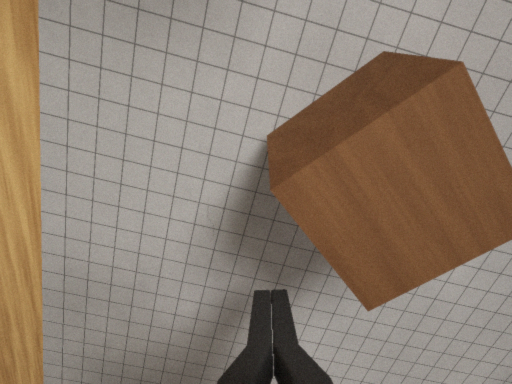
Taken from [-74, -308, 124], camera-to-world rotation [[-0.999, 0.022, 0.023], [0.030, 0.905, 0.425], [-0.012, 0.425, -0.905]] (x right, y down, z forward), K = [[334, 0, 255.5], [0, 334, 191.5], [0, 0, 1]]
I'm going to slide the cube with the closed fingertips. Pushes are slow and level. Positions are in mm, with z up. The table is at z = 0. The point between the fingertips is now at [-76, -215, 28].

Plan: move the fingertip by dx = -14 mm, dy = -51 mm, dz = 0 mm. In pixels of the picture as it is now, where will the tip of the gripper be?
[313, 181]

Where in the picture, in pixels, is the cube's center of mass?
[376, 172]

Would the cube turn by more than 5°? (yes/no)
yes
